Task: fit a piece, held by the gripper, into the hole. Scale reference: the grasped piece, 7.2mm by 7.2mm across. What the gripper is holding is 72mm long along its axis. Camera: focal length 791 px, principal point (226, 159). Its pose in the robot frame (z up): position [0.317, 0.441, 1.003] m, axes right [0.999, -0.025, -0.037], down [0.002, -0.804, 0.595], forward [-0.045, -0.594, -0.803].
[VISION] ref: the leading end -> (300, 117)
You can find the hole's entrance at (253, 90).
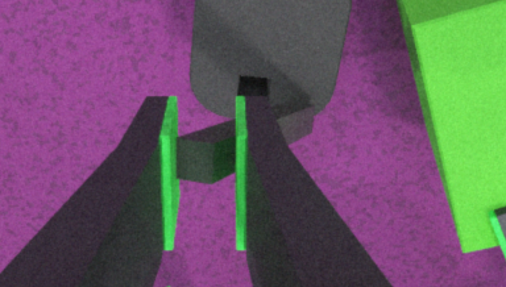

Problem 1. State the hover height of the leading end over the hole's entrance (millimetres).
4 mm

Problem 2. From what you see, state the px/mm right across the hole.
3.9

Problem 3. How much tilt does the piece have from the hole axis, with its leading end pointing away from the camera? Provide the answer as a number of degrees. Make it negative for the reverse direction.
28

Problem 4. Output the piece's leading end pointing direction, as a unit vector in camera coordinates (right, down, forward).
[0.34, -0.15, 0.93]

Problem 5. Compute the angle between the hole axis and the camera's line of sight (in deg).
32 degrees

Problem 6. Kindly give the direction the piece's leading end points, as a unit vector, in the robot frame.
[0.30, -0.44, -0.85]

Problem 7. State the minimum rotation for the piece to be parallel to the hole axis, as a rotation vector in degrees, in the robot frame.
[26, 18, 0]

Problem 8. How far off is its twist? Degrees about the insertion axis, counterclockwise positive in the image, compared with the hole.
+6

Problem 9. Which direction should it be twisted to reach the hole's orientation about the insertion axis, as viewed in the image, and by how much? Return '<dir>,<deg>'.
clockwise,6

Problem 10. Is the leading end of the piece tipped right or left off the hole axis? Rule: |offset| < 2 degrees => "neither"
right

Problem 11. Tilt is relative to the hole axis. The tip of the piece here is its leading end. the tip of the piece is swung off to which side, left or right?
right

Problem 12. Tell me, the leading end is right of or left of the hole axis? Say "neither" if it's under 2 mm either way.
right

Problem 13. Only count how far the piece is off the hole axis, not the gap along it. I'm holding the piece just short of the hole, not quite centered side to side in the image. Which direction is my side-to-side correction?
Leftward.

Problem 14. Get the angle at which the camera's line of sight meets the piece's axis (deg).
16 degrees

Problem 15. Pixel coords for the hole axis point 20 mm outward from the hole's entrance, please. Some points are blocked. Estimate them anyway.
(253, 135)

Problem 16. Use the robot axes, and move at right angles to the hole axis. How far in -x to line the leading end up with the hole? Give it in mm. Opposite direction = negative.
12

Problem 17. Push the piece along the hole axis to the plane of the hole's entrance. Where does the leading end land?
(299, 109)

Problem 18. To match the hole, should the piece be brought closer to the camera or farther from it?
Closer

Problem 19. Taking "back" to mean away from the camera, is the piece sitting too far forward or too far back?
too far back

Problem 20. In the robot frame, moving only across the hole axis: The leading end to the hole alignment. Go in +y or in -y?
+y

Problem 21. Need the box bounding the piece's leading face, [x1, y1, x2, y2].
[285, 101, 315, 132]
